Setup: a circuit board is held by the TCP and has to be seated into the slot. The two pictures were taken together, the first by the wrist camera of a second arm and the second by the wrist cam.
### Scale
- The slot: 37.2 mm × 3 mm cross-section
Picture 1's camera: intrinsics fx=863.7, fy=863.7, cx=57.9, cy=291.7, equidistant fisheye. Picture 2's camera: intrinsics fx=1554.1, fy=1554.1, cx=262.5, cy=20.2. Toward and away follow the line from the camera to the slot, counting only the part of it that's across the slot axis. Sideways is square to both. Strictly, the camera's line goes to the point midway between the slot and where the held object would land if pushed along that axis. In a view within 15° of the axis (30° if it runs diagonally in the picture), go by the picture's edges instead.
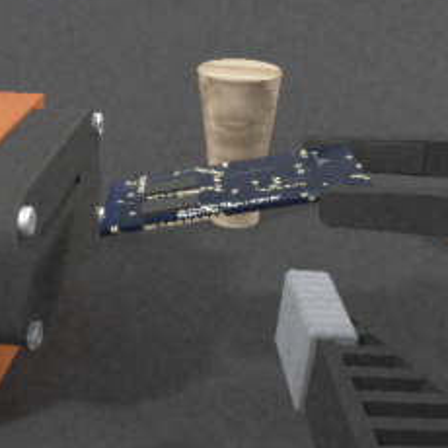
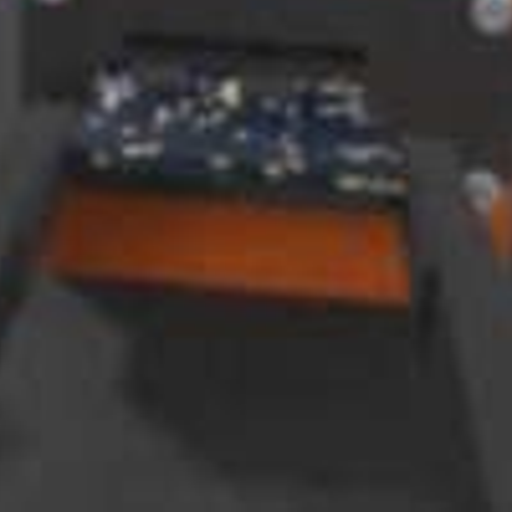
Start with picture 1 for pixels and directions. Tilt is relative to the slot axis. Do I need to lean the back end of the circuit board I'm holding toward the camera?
Yes.

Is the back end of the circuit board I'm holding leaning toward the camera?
No.

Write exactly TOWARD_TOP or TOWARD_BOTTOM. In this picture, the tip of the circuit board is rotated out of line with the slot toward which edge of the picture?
TOWARD_BOTTOM

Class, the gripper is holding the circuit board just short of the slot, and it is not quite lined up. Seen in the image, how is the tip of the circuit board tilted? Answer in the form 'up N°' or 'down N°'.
down 14°
